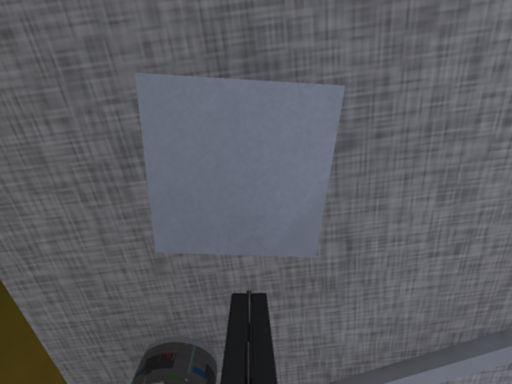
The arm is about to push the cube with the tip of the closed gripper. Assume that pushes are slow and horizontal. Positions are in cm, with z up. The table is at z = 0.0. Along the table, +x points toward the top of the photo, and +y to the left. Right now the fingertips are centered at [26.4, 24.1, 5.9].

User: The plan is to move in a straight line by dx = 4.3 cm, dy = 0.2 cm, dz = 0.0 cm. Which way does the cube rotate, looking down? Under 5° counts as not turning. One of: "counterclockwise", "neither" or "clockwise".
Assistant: neither

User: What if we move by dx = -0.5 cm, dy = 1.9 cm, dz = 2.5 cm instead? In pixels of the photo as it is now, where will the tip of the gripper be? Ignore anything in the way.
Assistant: [199, 367]

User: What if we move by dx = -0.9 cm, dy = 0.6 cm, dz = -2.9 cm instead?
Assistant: [239, 276]

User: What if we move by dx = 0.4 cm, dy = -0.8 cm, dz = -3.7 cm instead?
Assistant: [261, 250]

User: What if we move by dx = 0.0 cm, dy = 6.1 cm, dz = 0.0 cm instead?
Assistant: [116, 306]

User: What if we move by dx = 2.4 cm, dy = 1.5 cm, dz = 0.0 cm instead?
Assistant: [214, 261]

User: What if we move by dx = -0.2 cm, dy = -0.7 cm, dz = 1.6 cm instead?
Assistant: [266, 336]
